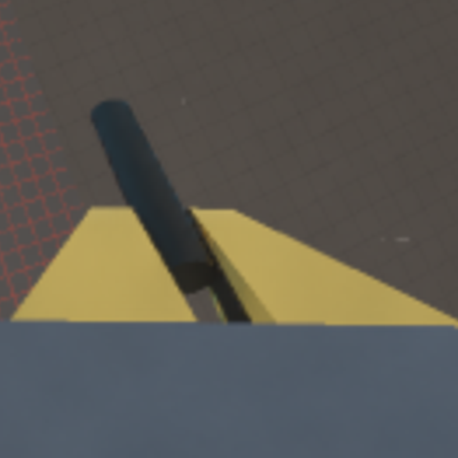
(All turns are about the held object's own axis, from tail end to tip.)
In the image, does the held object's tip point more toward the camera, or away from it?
away
